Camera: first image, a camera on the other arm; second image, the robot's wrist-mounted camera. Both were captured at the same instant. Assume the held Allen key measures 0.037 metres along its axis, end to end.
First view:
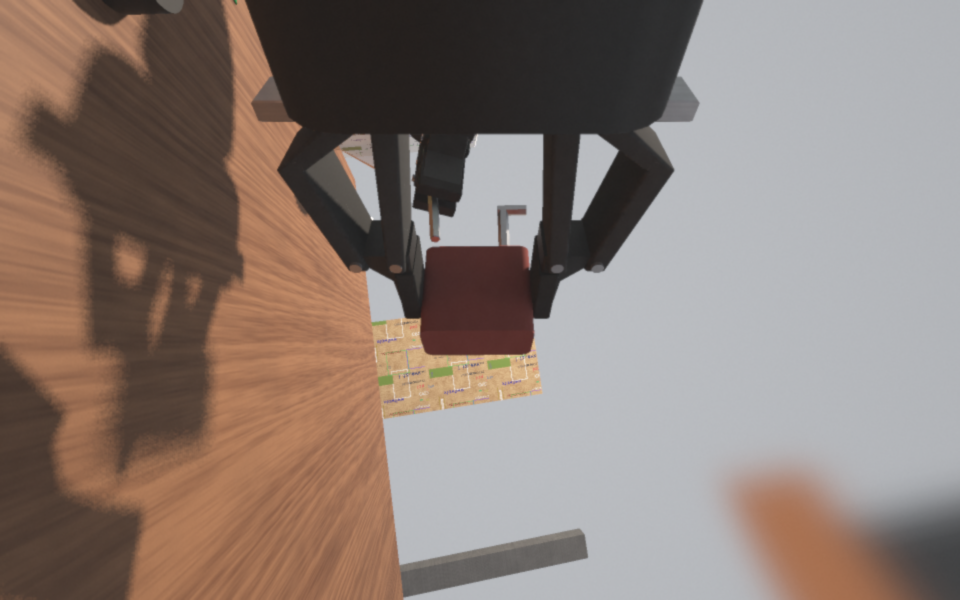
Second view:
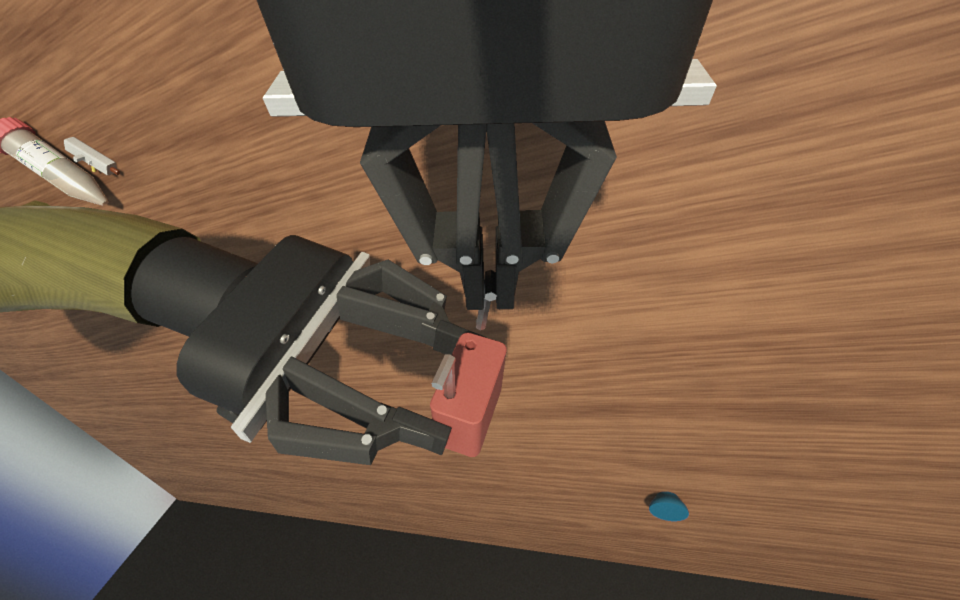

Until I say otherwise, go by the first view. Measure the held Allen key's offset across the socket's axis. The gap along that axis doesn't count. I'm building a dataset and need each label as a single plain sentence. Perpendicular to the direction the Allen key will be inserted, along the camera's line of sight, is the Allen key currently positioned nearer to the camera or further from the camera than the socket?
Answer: It is positioned further from the camera.

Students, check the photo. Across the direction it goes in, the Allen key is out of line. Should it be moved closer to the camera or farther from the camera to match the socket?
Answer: Closer

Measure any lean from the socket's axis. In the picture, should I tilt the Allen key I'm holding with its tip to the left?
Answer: Yes

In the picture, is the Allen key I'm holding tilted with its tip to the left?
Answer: No

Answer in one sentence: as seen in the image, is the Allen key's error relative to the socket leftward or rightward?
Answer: Its error is leftward.

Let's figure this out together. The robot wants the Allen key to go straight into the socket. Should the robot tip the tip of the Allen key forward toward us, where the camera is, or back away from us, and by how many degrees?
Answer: Back away from us, 5 degrees.
